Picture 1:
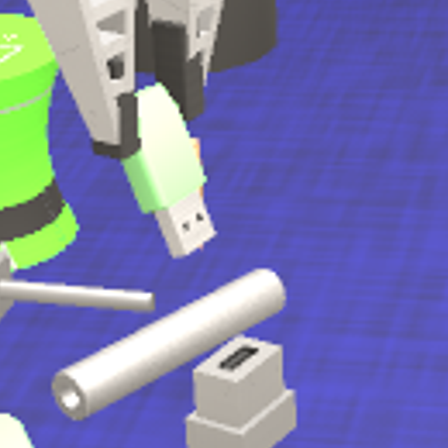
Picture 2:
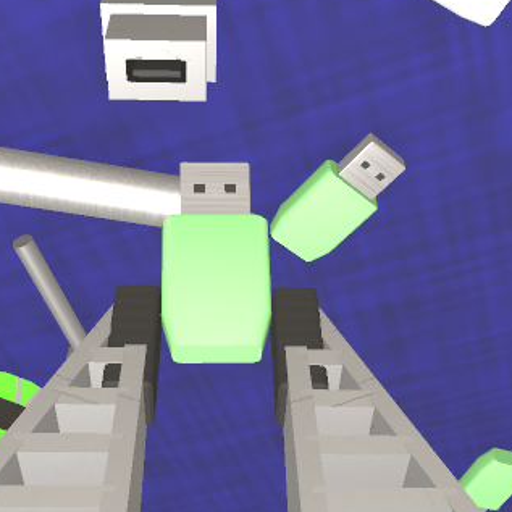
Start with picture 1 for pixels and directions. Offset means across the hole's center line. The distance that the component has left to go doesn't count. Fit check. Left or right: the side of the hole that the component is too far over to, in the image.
Left
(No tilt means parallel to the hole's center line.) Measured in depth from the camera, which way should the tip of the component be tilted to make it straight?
Away from the camera
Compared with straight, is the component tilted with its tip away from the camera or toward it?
It's tilted with its tip toward the camera.
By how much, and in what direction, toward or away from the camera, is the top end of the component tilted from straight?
12° away from the camera
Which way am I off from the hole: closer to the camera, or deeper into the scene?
Closer to the camera.
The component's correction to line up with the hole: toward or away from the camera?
Away
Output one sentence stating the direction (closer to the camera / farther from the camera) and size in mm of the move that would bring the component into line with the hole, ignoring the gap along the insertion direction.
Move it 8.8 mm farther from the camera.
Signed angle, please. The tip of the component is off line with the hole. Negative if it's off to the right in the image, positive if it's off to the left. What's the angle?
-18°
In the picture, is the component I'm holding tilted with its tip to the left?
No
